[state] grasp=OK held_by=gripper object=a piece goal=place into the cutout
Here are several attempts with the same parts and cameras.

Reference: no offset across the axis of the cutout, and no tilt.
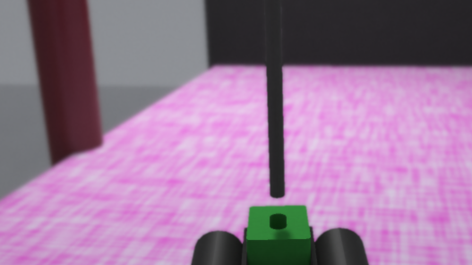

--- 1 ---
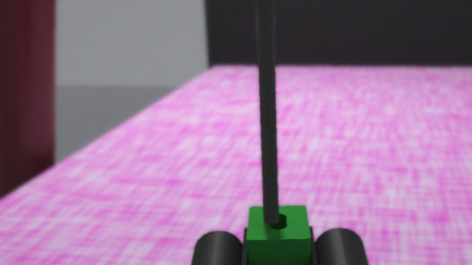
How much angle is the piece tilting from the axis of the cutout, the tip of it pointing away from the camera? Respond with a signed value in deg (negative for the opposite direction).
0.0
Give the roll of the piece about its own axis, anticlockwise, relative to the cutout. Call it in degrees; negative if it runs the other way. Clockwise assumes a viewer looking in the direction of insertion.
+3.3
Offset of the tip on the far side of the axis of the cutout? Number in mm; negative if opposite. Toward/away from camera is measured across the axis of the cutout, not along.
+0.1
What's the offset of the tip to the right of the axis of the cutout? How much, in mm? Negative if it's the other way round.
-1.4
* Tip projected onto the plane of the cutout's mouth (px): [271, 221]
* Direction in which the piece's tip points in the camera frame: [0.03, 0.95, 0.32]

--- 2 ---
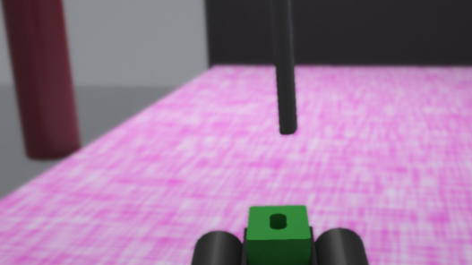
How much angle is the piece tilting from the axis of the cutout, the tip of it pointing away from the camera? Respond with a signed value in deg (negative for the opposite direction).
-5.6
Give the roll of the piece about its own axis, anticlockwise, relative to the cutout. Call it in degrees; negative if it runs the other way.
-8.8
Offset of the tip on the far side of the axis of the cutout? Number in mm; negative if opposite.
+1.0
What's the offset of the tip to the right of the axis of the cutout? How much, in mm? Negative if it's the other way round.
+2.5
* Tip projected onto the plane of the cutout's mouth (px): [290, 219]
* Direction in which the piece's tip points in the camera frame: [0.07, 0.97, 0.22]

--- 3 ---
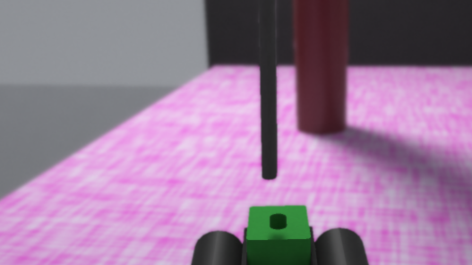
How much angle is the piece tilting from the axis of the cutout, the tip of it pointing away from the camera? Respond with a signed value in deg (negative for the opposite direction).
+0.3
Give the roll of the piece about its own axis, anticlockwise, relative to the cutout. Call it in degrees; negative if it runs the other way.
-2.8
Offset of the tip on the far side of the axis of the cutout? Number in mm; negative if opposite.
+1.9
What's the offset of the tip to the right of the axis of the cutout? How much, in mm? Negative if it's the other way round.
-1.4
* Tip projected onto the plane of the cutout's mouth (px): [271, 217]
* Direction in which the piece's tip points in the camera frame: [0.01, 0.95, 0.32]

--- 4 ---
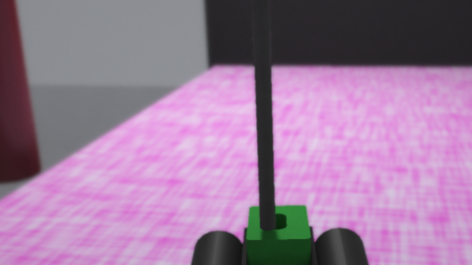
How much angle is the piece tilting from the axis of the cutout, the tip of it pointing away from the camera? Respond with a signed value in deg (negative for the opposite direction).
0.0
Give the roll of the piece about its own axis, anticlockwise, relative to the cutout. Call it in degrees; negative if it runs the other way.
+0.7
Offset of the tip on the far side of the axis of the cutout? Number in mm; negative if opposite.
-4.8
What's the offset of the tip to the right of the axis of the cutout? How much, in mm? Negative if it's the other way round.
-2.1
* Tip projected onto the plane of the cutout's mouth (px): [268, 231]
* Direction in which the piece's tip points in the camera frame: [0.03, 0.95, 0.32]

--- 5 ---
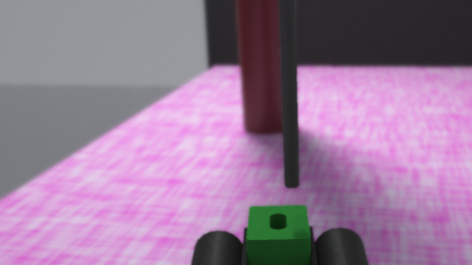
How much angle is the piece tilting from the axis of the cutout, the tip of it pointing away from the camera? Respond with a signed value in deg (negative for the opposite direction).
+2.0
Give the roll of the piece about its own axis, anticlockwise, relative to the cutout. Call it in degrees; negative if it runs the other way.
-0.4
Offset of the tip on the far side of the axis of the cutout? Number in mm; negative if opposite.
+1.4
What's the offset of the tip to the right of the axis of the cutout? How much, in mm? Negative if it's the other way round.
+2.9
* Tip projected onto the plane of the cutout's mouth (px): [292, 218]
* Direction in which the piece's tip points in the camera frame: [0.04, 0.94, 0.35]

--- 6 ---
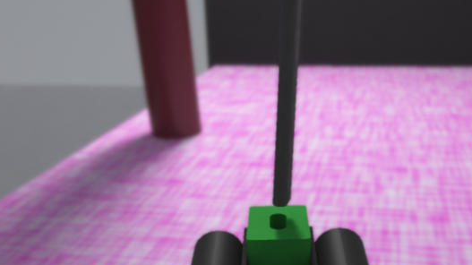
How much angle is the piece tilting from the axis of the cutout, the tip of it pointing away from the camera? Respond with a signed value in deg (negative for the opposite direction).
-5.8
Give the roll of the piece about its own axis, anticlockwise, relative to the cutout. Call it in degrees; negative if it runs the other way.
-11.5
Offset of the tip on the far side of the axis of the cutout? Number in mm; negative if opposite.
+1.6
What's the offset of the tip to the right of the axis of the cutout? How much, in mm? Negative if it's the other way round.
+0.8
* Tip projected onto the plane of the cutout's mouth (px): [282, 218]
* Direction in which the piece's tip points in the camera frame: [-0.04, 0.97, 0.22]

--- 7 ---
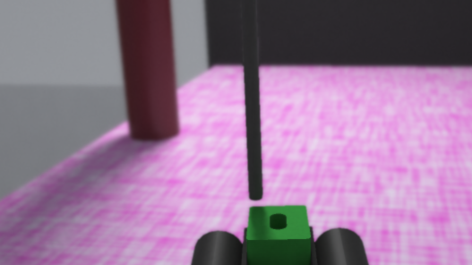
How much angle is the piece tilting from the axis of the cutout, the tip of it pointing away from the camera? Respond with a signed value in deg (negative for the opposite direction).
0.0
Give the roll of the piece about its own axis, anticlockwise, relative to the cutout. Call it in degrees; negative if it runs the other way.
+0.4
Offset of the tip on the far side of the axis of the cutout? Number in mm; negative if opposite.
+8.3
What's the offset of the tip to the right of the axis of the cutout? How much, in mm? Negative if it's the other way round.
-4.5
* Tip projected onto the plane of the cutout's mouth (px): [256, 206]
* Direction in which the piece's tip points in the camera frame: [0.03, 0.95, 0.32]
